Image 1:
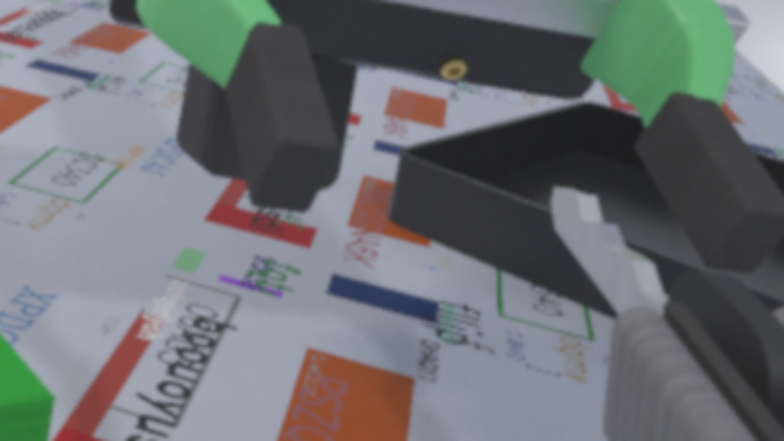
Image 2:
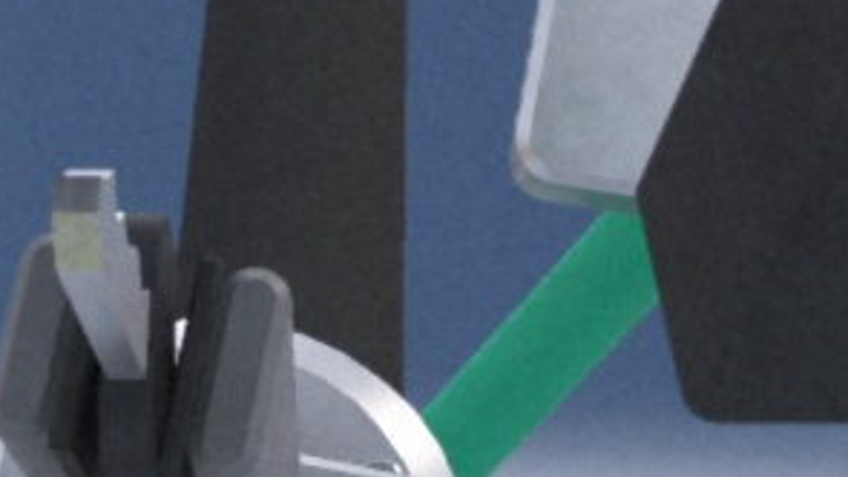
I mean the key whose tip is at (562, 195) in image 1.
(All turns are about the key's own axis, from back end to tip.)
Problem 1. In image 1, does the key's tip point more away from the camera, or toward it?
away
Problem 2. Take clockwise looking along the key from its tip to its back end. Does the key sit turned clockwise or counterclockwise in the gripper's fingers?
counterclockwise
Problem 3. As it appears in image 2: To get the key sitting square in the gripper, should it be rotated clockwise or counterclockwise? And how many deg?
9.1 degrees clockwise
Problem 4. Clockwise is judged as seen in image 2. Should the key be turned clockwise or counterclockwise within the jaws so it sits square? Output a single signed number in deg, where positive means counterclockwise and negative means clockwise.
-9.1
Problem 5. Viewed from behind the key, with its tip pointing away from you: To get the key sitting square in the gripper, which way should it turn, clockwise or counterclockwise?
counterclockwise
